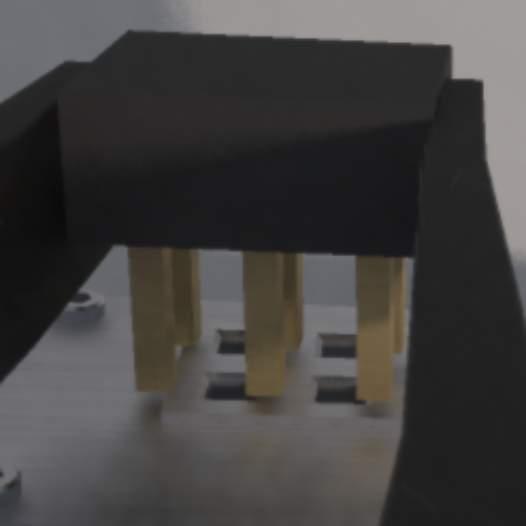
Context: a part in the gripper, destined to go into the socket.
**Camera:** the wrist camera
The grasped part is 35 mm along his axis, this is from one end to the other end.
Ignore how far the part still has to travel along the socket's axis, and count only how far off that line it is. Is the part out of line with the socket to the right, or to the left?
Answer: left
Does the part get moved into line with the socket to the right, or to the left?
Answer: right
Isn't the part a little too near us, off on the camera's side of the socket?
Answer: Yes
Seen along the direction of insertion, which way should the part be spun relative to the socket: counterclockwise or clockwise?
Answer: It should be spun counterclockwise.
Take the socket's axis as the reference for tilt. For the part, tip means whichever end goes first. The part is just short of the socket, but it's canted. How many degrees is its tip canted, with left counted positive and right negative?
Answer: -2.6°
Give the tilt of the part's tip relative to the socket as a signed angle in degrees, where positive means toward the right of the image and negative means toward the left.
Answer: +2.6°
